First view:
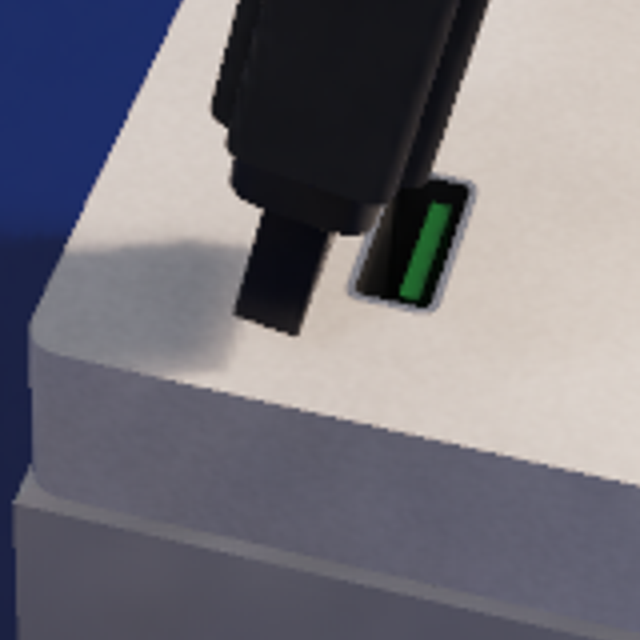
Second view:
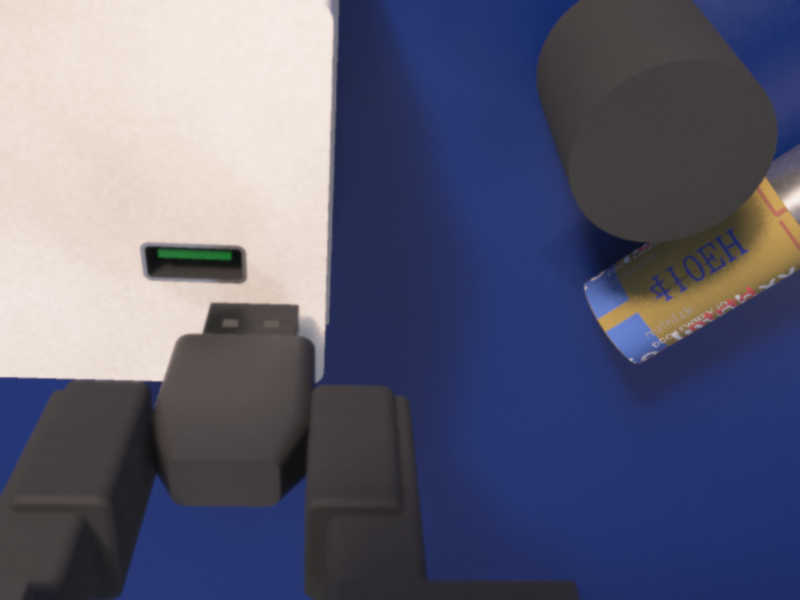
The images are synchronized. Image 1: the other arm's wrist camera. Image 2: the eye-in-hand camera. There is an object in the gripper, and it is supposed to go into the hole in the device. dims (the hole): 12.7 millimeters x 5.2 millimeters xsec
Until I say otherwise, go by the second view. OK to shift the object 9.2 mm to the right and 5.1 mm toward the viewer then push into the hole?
No. That move goes the wrong way. Tilt the object's tail end 9.6 degrees away from the viewer, pivoting on its tip. Shift the object 9.2 mm to the left and 5.1 mm toward the viewer. Then guide it straight in.
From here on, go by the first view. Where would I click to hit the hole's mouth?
(413, 239)
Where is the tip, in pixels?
(287, 267)
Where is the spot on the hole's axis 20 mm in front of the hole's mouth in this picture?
(435, 6)
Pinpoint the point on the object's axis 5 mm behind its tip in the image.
(303, 214)
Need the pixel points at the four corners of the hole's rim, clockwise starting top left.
(398, 170), (472, 186), (429, 310), (352, 293)
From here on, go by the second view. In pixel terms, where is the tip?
(255, 316)
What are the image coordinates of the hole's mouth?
(194, 263)
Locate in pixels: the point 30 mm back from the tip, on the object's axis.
(229, 455)
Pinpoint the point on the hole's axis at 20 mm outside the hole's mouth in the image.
(170, 364)
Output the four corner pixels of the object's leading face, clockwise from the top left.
(210, 301), (299, 303), (299, 331), (211, 330)
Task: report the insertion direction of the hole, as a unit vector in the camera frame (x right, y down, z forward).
[-0.04, -0.63, 0.78]
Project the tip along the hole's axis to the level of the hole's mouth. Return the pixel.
(257, 304)
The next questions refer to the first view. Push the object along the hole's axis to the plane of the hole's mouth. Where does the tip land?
(285, 298)
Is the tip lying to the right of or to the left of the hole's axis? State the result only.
left
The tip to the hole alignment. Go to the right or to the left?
right
